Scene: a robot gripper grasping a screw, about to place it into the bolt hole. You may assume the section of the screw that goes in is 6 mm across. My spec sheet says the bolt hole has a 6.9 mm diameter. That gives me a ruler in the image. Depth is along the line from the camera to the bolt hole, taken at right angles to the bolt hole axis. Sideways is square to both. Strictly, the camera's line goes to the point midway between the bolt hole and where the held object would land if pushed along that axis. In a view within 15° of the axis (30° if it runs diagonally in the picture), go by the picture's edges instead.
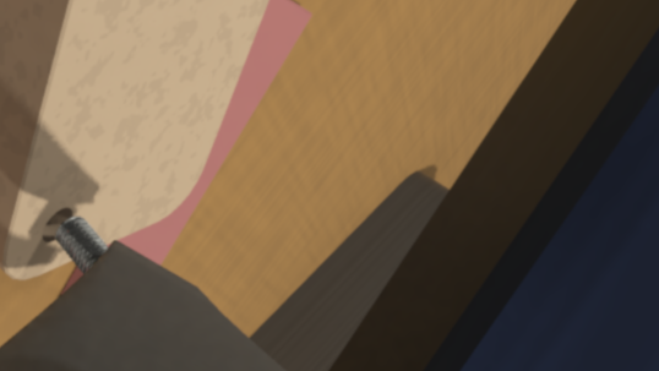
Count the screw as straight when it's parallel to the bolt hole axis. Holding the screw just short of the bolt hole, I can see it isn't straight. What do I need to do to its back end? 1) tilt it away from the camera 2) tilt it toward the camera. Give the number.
1

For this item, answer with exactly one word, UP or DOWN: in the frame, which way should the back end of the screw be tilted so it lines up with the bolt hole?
UP

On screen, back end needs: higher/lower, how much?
Higher, 9°

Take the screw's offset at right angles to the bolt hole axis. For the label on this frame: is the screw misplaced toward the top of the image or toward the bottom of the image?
Top
